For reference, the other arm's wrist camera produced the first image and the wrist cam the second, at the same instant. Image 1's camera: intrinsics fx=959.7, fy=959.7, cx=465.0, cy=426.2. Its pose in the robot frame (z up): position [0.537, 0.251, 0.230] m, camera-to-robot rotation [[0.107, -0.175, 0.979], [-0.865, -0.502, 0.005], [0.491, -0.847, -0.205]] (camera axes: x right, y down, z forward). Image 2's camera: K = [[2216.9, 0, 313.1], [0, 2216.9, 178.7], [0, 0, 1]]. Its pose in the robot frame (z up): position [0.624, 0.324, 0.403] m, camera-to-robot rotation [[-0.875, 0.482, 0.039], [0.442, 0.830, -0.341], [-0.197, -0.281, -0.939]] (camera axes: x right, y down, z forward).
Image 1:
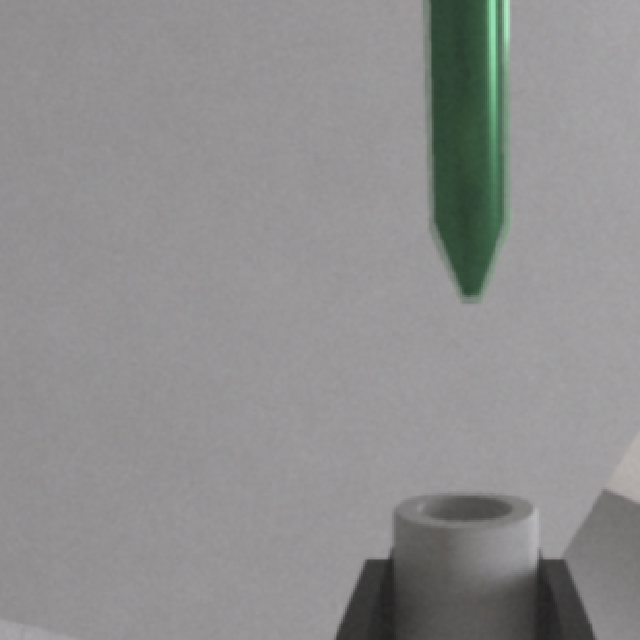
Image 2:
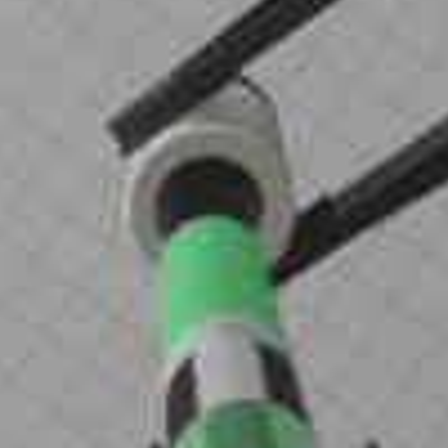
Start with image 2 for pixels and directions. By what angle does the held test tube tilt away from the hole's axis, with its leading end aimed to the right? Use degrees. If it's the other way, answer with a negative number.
-2

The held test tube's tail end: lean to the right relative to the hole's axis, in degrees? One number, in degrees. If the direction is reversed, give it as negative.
2

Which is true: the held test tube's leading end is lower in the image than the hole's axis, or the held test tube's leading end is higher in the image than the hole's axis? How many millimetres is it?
0.7 mm higher

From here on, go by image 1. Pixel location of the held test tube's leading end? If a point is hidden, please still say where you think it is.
(471, 302)

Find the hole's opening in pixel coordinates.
(465, 508)

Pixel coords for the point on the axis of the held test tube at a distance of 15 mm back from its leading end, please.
(468, 162)

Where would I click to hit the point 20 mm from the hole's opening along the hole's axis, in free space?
(465, 334)

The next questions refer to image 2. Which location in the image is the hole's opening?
(210, 210)

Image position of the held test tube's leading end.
(209, 250)

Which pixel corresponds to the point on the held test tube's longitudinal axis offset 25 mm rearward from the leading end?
(220, 314)

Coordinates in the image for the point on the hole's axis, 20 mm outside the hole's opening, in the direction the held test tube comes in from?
(210, 250)

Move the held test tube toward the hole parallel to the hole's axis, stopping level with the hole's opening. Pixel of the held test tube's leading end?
(209, 203)

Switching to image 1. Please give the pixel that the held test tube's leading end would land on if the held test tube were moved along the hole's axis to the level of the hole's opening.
(470, 509)
